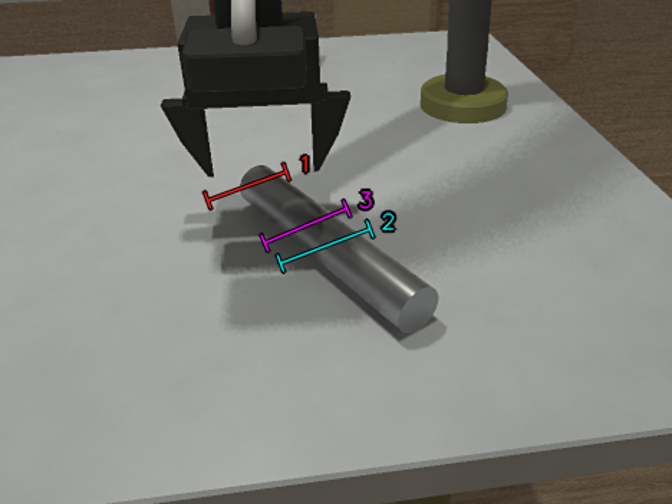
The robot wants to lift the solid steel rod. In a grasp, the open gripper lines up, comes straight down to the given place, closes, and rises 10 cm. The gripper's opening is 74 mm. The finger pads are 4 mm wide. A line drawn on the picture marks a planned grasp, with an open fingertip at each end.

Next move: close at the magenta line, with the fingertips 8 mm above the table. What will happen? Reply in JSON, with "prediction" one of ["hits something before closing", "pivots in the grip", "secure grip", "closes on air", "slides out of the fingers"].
{"prediction": "pivots in the grip"}
